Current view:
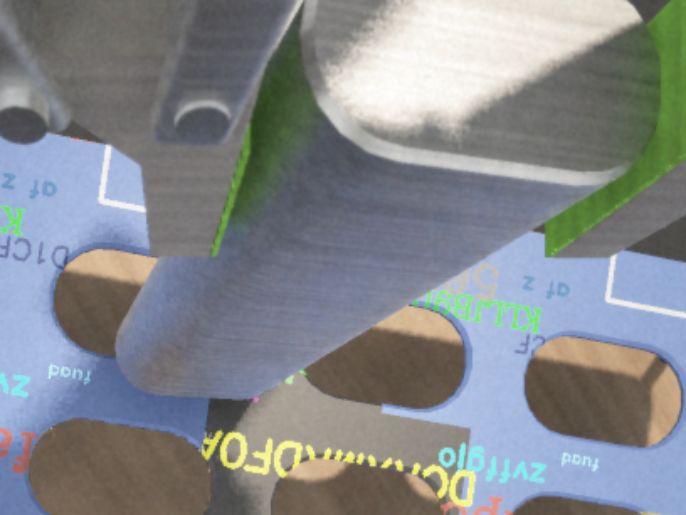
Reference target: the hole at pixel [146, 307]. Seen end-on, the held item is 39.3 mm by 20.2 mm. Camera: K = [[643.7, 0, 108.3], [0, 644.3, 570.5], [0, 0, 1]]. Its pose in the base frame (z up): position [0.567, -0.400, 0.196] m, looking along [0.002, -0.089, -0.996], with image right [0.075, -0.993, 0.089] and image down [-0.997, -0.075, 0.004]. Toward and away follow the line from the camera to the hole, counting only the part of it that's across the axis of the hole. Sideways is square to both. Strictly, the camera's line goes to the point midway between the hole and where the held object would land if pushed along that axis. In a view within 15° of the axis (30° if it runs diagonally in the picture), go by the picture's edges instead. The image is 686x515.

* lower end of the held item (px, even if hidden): (198, 353)
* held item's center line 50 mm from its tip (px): (303, 250)
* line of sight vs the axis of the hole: 23.5°
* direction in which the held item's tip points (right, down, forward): [-0.18, -0.02, 0.98]
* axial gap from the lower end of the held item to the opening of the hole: 9.0 mm
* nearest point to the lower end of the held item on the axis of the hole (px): (152, 291)
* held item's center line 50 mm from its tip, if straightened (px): (273, 244)
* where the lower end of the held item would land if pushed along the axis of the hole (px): (190, 366)

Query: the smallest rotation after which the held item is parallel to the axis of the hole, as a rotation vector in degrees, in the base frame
[-6, 0, 0]

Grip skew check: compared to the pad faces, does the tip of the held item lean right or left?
left

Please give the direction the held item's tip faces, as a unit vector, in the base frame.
[0.01, 0.10, -1.00]

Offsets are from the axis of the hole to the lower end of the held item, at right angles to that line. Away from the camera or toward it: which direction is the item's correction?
Away from the camera.

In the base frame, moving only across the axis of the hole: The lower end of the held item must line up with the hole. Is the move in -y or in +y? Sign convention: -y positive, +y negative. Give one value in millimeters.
-11.8

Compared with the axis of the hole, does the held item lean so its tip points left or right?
left

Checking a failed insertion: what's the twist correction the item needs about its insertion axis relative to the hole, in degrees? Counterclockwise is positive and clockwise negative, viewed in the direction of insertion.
-7.8°

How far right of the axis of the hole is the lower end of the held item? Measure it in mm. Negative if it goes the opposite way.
15.9

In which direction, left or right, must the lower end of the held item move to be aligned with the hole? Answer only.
left
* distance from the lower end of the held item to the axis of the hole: 17.6 mm
